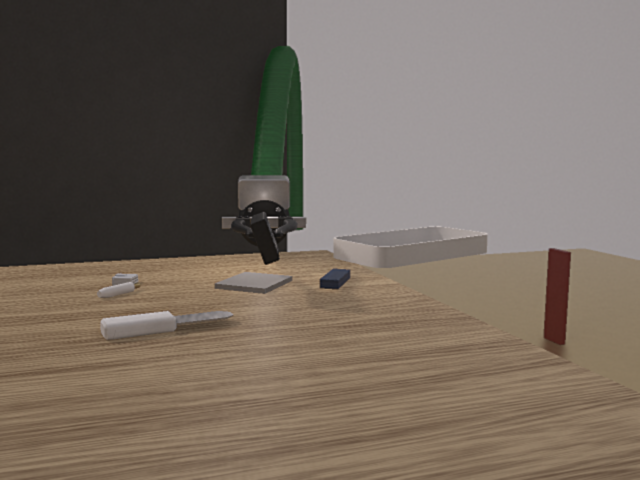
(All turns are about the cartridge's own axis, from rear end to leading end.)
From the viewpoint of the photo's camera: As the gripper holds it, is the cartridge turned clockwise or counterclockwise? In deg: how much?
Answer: 19° counterclockwise
